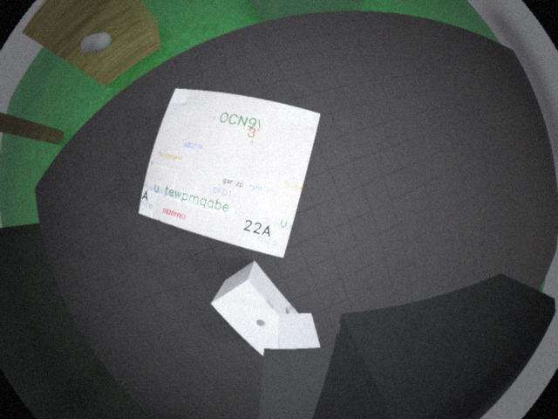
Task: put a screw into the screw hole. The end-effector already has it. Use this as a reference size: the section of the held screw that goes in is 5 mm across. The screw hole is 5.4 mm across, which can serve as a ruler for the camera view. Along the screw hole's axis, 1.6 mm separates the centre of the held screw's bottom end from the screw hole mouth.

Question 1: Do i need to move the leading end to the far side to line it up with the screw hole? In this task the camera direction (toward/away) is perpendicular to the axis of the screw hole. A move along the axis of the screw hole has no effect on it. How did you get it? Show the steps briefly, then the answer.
Leading end at x=289, y=309, screw hole at x=260, y=323
Gap along the axis ≈ 1.6 mm
Pushed straight in, it lands at x=289, y=308
Its miss has a component of 15.9 px to the near side
Scale that way ≈ 1.34 px/mm
Offset = 15.9 / 1.34 = 11.9 mm
Answer: Yes

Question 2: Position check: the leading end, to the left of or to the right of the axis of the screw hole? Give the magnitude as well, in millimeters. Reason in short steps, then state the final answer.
Leading end at x=289, y=309, screw hole at x=260, y=323
Gap along the axis ≈ 1.6 mm
Pushed straight in, it lands at x=289, y=308
Its miss has a component of 29.4 px right
Scale that way ≈ 1.69 px/mm
Offset = 29.4 / 1.69 = 17.4 mm
Answer: Right, 17.4 mm

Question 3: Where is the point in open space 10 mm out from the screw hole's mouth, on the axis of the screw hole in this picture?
x=258, y=333

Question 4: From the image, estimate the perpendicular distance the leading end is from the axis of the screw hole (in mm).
21.1 mm
